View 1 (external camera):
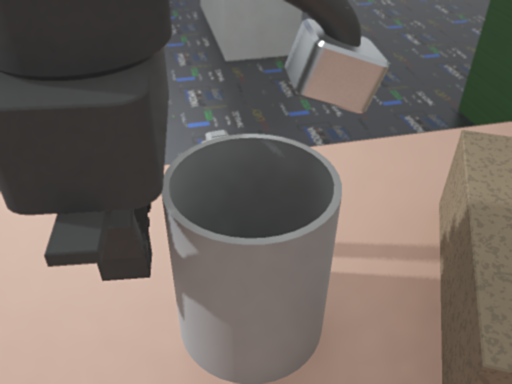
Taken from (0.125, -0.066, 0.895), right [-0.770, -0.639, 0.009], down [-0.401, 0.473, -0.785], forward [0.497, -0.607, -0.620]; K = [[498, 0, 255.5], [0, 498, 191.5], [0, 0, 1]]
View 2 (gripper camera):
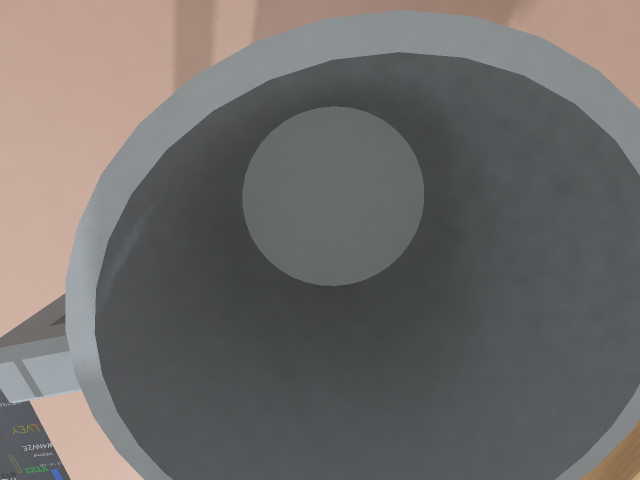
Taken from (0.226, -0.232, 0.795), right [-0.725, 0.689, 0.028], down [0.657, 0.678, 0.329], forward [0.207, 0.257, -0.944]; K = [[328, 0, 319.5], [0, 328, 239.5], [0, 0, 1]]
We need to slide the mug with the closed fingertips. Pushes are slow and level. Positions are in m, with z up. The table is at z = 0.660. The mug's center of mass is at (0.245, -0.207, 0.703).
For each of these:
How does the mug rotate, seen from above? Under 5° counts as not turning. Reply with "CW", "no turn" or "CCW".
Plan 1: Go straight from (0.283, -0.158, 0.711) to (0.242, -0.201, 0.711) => CCW
